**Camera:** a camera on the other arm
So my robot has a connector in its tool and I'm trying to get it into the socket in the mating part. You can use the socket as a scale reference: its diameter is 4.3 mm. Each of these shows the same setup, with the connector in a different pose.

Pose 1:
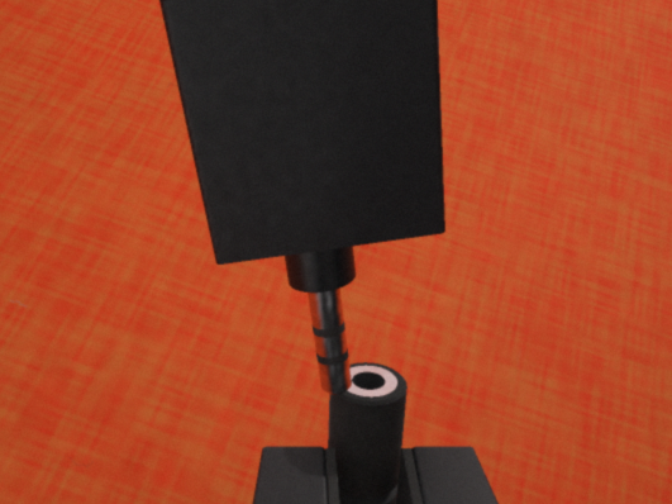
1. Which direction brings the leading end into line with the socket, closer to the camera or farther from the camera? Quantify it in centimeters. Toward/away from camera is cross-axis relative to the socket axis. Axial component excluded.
farther, 0.9 cm
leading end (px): (337, 388)
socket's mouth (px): (368, 380)
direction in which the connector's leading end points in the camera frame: [0.14, 0.88, 0.45]

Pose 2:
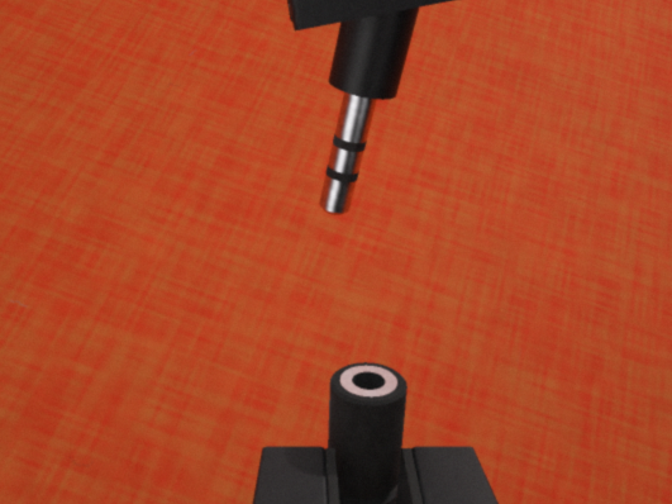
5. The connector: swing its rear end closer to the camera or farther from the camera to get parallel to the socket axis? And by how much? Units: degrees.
farther, 4°
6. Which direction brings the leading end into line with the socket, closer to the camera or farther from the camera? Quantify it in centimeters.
farther, 0.1 cm
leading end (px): (333, 210)
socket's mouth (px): (368, 380)
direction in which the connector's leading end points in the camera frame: [-0.18, 0.83, 0.53]

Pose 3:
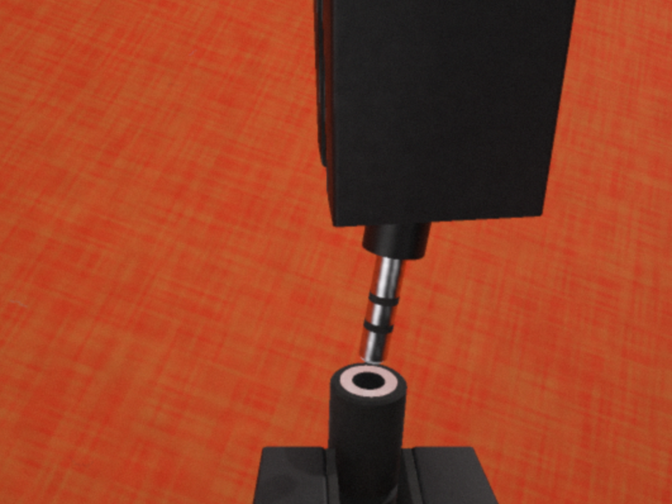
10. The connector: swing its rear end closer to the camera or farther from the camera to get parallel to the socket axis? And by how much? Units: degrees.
closer, 5°
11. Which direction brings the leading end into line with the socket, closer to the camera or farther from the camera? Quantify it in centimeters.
farther, 0.3 cm
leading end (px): (372, 359)
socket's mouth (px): (368, 380)
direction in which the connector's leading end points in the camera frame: [-0.13, 0.91, 0.39]

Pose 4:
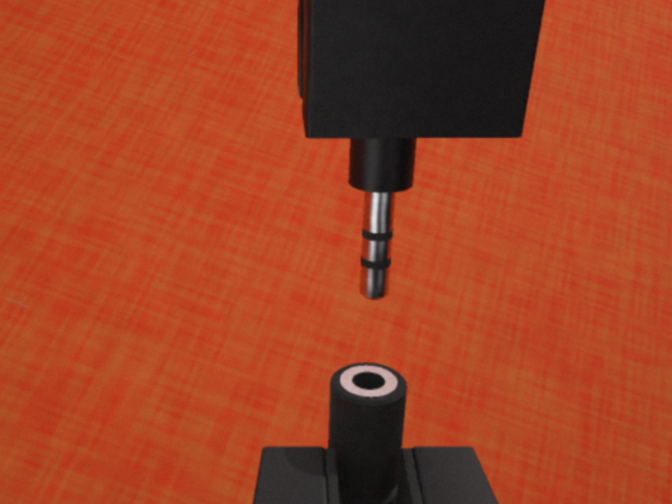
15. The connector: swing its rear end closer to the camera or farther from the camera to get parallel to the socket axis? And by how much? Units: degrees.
0°
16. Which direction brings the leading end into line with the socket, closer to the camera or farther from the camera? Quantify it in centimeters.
0.0 cm
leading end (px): (373, 295)
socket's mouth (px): (368, 380)
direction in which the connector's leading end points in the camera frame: [0.00, 0.89, 0.46]

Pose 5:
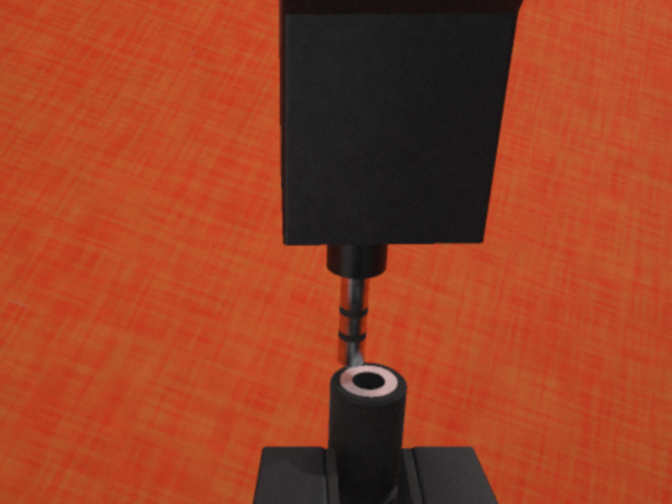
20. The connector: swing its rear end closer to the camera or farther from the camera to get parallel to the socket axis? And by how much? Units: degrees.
farther, 2°
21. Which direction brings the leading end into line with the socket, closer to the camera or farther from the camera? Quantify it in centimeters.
closer, 0.2 cm
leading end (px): (350, 363)
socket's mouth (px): (368, 380)
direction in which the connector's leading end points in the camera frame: [0.00, 0.87, 0.50]
